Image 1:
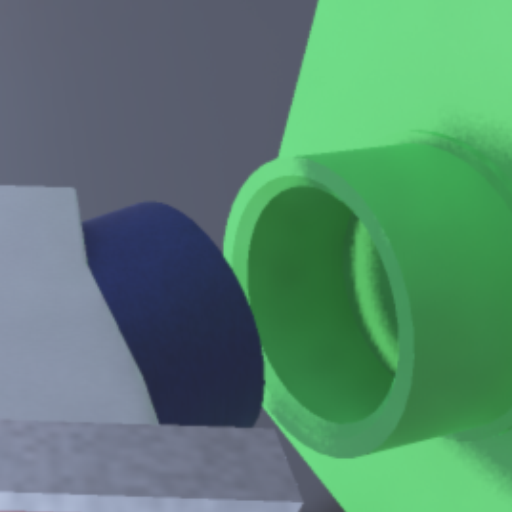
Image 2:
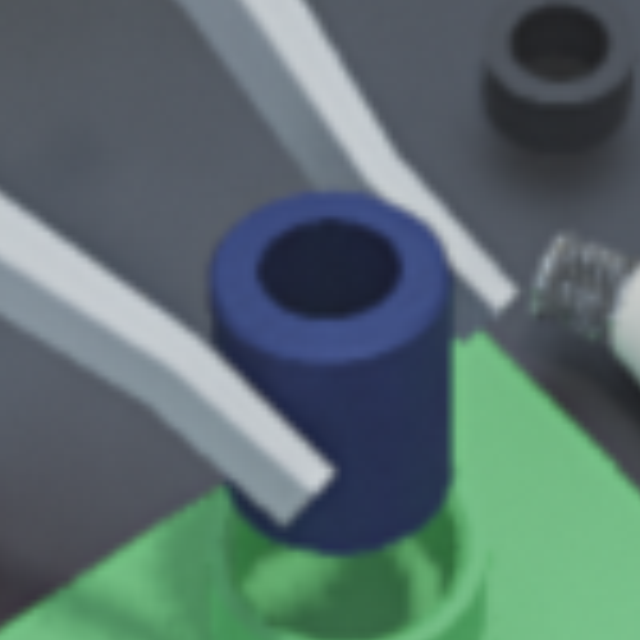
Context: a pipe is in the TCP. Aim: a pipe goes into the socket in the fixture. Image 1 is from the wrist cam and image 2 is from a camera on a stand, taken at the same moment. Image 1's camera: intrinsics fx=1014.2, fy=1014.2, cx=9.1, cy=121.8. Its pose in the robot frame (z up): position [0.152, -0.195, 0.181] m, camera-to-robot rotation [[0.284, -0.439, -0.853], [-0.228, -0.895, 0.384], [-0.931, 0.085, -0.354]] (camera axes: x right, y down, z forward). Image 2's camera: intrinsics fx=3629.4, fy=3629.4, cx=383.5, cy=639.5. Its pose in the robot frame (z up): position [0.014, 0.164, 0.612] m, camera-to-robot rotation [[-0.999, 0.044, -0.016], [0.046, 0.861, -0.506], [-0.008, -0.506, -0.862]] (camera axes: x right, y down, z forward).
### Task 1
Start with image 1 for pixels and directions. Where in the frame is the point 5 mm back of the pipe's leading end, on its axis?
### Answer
(153, 331)

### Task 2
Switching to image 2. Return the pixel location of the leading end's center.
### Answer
(339, 469)

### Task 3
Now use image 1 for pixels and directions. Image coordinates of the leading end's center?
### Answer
(179, 320)

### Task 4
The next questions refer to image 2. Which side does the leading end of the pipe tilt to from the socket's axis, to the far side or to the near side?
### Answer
near side

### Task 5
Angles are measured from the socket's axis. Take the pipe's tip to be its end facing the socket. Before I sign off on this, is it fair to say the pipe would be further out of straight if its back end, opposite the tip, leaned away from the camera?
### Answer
Yes

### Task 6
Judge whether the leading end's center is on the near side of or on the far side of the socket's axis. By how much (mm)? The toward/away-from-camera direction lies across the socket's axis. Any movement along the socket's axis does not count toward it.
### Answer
0.9 mm to the near side

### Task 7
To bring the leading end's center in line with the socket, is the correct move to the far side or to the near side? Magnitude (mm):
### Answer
0.9 mm to the far side

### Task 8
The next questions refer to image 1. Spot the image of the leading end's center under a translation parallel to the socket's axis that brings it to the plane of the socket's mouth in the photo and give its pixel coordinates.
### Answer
(306, 298)

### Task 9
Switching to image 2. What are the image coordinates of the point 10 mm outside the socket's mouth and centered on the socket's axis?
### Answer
(345, 509)

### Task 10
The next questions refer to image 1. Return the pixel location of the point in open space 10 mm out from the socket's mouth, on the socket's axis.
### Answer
(254, 314)

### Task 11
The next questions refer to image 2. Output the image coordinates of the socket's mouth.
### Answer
(346, 540)

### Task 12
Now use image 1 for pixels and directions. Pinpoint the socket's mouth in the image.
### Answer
(305, 305)

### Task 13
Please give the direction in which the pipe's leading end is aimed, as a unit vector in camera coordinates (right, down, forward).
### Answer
[0.87, -0.24, 0.42]

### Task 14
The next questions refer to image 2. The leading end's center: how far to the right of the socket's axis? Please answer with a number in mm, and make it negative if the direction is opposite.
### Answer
-0.8

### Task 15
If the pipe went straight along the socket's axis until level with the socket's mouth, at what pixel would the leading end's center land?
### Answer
(342, 545)

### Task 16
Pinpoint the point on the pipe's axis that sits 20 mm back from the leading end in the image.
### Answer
(335, 385)

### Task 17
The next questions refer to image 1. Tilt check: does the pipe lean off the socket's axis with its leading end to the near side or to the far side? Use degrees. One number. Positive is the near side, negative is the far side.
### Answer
-2.4

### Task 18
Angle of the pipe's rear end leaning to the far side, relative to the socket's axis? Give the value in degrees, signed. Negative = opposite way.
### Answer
-2.4
